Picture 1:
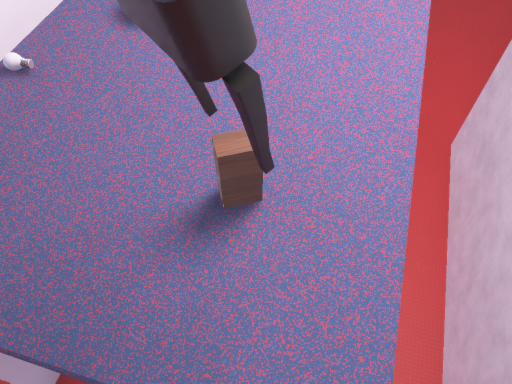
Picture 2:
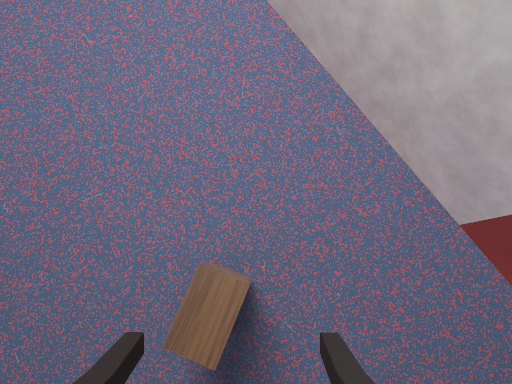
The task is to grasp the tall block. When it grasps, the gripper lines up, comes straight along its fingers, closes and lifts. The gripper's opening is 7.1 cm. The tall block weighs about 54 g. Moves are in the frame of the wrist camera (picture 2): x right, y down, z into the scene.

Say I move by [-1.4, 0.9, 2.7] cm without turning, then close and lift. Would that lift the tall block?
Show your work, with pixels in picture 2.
Open fingertips: [132, 337] and [279, 337]
Their height above the table: 7.6 cm
Way in: clear.
The fingers overlap it by 0.8 cm from their tips.
Width at the pads: 3.1 cm
Once gripped, the pads press on it about 15° from head-on.
Weight: about 54 g
Center of mass: [216, 305]
The pads can hold that.
Answer: Yes
